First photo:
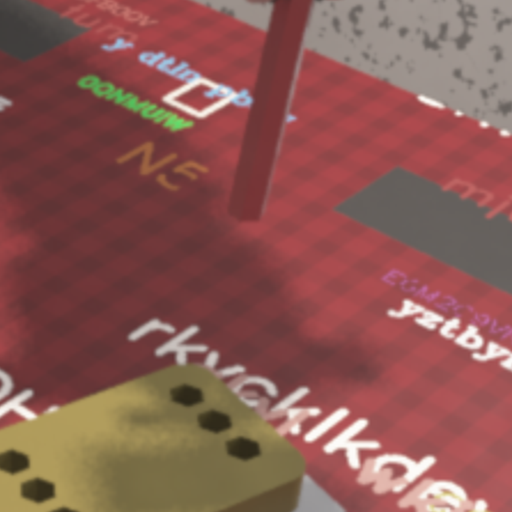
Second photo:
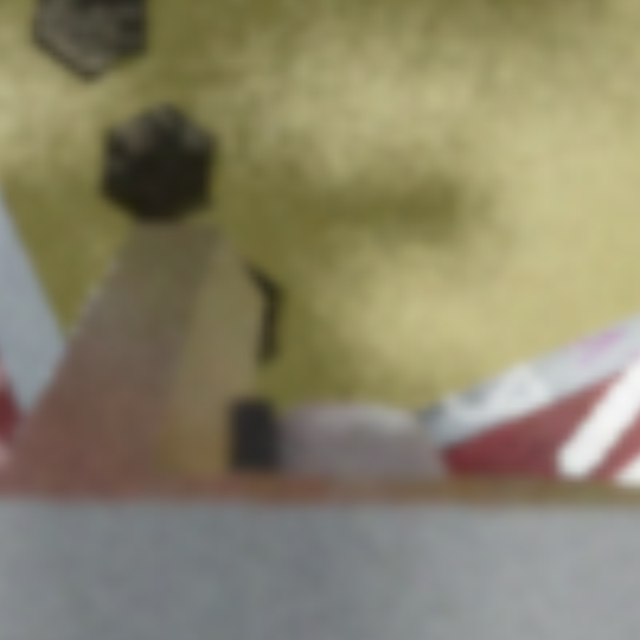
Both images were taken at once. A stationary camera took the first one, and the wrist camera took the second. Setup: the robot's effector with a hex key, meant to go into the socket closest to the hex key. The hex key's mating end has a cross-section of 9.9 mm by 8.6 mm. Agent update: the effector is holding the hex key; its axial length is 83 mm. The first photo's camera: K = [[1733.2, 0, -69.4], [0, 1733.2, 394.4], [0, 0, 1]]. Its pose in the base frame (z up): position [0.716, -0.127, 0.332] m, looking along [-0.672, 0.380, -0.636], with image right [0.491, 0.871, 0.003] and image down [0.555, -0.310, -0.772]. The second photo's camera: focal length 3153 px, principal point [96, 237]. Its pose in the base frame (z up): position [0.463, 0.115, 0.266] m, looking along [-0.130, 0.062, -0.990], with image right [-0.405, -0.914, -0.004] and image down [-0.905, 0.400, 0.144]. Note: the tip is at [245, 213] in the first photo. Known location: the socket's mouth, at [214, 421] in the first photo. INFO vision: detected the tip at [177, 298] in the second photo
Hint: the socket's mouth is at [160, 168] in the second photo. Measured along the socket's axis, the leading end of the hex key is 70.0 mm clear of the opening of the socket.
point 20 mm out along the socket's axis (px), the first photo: [222, 365]
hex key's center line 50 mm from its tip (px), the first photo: [286, 37]
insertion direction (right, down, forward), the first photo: [0.00, 0.77, 0.64]
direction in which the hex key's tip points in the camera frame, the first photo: [-0.07, 0.75, 0.65]
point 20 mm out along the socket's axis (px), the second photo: [164, 201]
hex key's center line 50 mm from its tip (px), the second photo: [121, 460]
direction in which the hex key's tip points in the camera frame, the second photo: [0.07, -0.11, 0.99]
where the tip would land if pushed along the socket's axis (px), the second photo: [158, 153]
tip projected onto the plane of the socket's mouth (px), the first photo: [215, 424]
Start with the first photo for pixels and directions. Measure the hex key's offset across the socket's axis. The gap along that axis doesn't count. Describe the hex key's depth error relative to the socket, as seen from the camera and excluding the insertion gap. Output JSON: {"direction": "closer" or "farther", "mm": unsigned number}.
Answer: {"direction": "closer", "mm": 1}
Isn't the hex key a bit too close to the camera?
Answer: Yes
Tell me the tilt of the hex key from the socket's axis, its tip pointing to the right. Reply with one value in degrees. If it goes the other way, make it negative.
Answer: -4.2
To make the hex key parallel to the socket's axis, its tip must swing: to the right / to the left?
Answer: right
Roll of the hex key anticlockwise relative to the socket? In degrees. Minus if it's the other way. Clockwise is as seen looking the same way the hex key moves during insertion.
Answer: -23.9
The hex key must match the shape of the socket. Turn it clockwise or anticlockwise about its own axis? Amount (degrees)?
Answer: anticlockwise, 23.9°
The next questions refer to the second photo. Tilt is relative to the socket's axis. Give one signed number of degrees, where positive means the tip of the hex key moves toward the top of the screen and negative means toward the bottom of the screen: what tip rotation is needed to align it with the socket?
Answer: 1.7
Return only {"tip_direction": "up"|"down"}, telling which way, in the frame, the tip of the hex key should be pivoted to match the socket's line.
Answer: {"tip_direction": "up"}
